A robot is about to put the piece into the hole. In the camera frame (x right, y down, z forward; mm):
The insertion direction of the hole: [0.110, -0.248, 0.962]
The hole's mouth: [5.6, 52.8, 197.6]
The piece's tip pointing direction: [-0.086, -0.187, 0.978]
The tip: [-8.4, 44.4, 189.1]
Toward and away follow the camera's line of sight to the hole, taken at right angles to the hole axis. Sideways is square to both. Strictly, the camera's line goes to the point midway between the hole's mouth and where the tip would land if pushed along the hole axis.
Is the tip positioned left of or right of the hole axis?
left

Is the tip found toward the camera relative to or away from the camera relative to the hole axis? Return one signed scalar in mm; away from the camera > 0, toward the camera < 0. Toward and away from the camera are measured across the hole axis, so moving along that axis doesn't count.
-7.1

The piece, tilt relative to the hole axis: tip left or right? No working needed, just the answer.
left

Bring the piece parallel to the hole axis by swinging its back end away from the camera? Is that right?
yes
